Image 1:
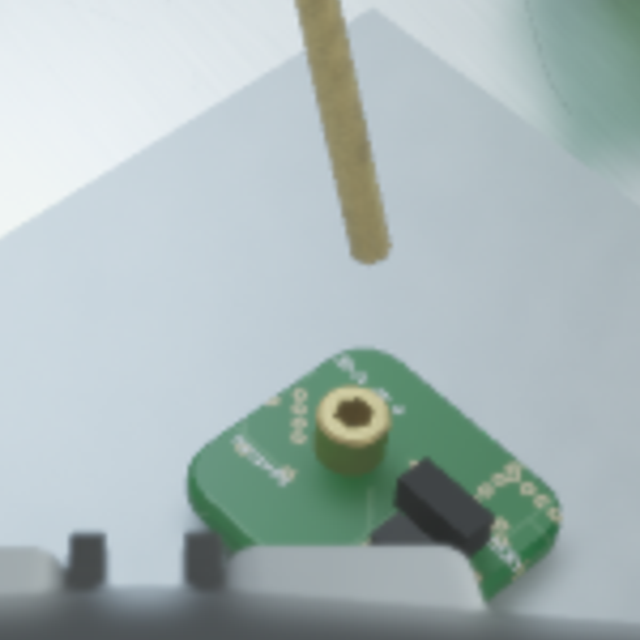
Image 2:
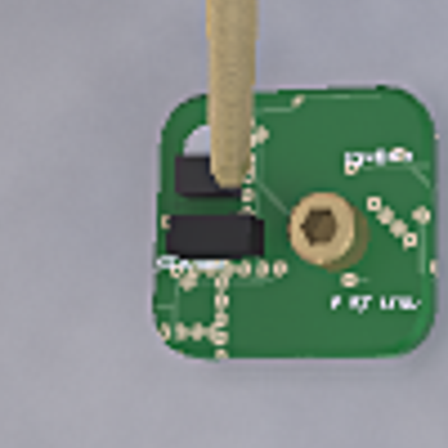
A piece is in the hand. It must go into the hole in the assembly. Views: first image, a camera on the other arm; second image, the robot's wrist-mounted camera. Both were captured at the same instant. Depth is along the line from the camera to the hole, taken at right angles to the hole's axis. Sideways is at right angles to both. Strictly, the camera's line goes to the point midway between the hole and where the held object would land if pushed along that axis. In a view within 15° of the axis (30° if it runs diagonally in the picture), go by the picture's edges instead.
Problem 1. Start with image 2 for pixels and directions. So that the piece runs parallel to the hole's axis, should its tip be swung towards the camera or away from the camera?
Towards
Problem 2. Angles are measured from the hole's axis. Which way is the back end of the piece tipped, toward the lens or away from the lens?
Toward the lens
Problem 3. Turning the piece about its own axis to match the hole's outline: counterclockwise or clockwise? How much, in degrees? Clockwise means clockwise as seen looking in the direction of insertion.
Can't tell exactly from this view: probably between 16° clockwise and 15° counterclockwise. A closer look or another angle would help.
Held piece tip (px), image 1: (372, 255)
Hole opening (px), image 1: (354, 413)
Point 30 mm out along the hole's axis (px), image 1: (382, 194)
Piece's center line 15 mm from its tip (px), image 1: (339, 104)
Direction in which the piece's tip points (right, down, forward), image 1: [0.24, 0.75, 0.61]
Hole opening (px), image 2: (319, 226)
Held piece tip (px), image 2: (230, 170)
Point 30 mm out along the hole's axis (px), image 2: (214, 170)
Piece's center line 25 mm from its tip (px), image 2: (231, 106)
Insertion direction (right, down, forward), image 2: [0.34, 0.37, 0.86]
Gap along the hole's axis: 24 mm
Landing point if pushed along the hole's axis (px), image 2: (312, 214)
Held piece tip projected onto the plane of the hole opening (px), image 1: (350, 424)
